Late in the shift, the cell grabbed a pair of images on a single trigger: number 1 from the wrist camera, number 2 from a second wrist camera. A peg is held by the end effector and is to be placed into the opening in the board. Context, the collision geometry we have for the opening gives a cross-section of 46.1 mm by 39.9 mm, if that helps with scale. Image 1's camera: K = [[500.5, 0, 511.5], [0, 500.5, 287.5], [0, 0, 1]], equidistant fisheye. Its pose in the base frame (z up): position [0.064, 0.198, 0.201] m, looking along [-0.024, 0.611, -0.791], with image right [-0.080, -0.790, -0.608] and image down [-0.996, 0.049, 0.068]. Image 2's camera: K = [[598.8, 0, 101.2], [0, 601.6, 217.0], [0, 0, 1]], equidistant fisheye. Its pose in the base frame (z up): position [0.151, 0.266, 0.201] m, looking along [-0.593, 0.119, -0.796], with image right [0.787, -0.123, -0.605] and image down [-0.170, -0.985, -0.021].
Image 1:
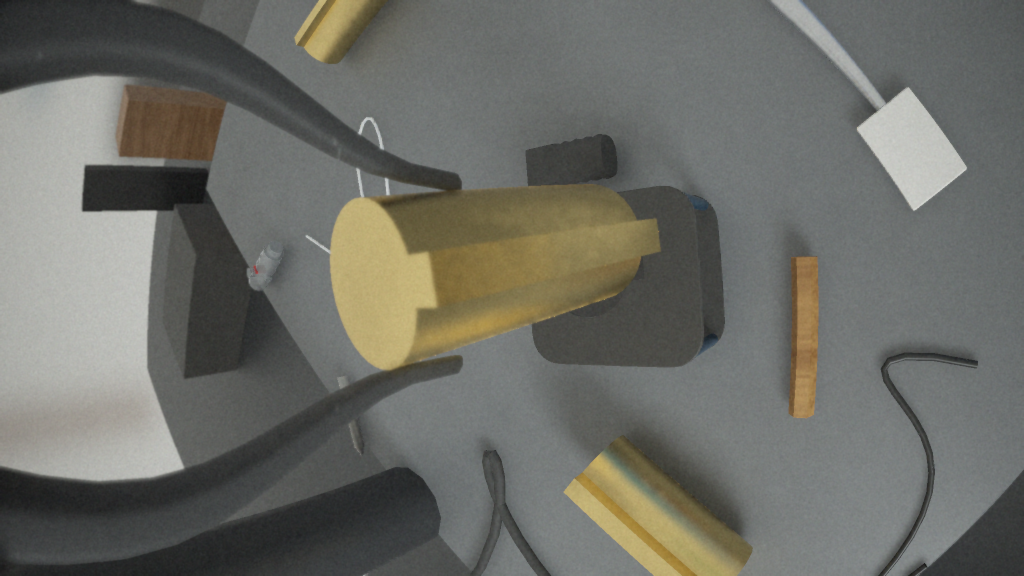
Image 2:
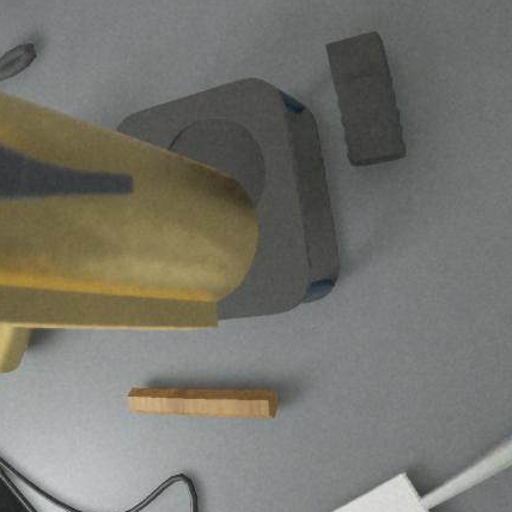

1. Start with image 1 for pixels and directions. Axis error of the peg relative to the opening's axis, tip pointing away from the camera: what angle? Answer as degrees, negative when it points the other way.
-8
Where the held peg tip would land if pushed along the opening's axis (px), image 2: [244, 235]
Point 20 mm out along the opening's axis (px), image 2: [182, 170]
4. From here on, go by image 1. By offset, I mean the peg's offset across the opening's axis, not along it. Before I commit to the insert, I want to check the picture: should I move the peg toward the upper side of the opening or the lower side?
Move it toward the lower side in the picture.
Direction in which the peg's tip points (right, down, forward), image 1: [0.70, -0.18, 0.69]
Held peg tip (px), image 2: [197, 236]
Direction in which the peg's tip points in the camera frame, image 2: [0.69, 0.15, 0.71]
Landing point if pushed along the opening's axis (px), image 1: [631, 243]
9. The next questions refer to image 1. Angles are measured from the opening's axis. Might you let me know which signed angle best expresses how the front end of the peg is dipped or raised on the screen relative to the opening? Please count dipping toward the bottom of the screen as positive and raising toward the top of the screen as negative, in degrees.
-6°
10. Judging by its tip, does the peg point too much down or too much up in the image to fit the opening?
up
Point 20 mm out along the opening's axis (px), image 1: [559, 271]
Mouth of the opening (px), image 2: [211, 175]
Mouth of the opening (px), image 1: [585, 269]
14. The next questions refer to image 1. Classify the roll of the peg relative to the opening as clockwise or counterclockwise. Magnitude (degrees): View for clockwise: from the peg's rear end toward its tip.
0°
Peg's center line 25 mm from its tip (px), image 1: [542, 251]
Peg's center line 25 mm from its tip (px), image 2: [139, 224]
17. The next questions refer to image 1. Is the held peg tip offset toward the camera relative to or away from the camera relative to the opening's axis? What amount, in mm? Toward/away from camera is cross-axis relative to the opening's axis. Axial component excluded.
Toward, 21 mm
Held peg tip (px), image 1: [591, 242]
